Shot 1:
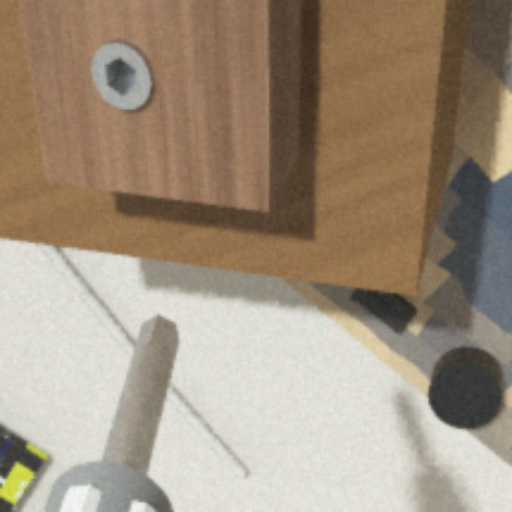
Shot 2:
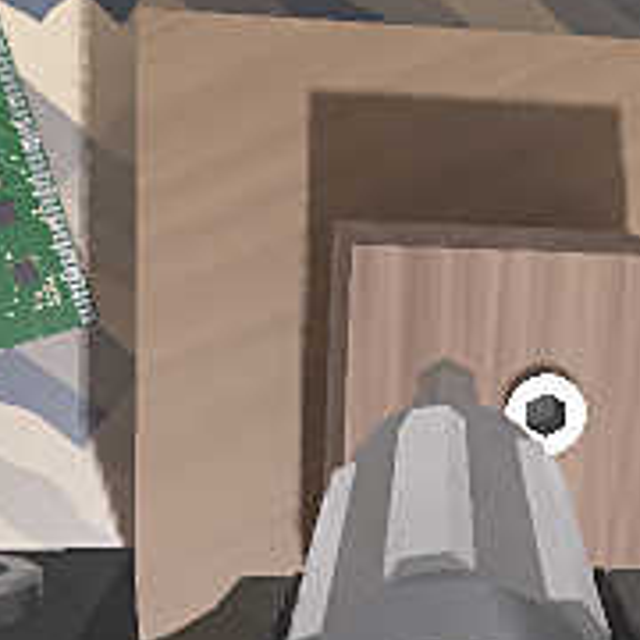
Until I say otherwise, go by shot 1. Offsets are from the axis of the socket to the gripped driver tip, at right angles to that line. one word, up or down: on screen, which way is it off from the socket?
down
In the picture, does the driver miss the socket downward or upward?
It misses downward in the picture.
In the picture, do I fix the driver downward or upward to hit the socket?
Fix it upward in the picture.
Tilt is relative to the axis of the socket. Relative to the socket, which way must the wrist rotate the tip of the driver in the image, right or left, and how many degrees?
Right, 8 degrees
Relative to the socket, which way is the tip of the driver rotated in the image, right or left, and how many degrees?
Left, 8 degrees
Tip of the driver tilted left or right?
Left
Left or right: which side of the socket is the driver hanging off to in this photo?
right
